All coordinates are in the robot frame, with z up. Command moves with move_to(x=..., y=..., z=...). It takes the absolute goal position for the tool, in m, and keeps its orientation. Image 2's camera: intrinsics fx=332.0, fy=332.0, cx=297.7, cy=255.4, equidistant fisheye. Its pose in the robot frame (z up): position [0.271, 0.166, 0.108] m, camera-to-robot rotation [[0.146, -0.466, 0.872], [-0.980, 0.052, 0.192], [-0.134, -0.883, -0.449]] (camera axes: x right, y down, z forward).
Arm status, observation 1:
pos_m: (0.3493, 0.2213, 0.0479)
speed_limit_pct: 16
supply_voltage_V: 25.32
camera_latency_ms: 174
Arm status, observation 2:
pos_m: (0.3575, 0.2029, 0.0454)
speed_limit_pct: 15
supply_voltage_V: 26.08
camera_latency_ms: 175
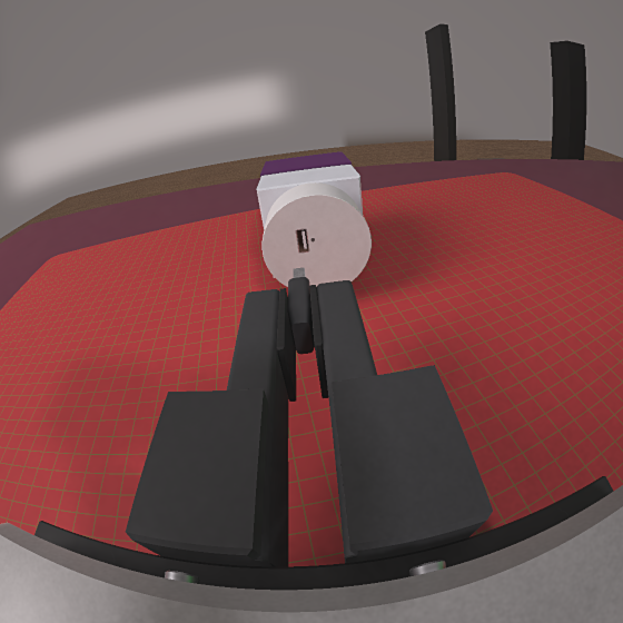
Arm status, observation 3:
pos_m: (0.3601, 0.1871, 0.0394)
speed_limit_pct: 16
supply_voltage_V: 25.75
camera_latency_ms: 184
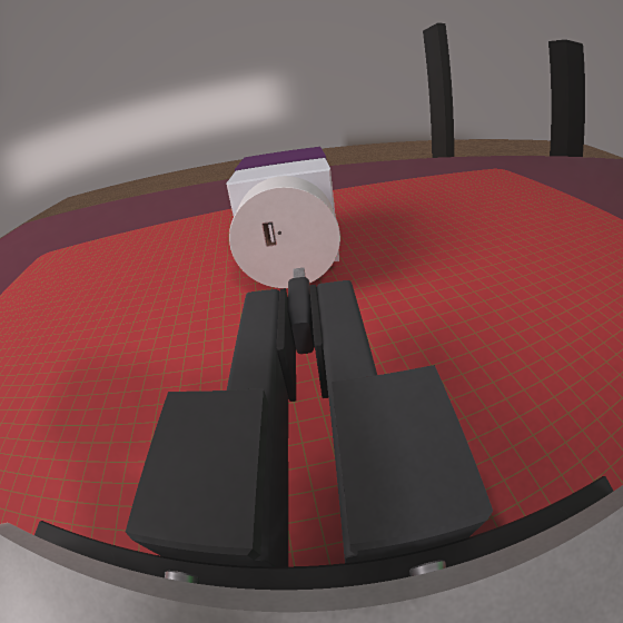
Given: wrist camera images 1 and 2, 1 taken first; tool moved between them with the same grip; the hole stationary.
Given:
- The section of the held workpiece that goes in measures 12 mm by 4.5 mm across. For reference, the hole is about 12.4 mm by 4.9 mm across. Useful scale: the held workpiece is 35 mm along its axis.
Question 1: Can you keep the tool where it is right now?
move_to(x=0.3601, y=0.1871, z=0.0394)
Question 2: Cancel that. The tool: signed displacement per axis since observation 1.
(0.0108, -0.0342, -0.0085)
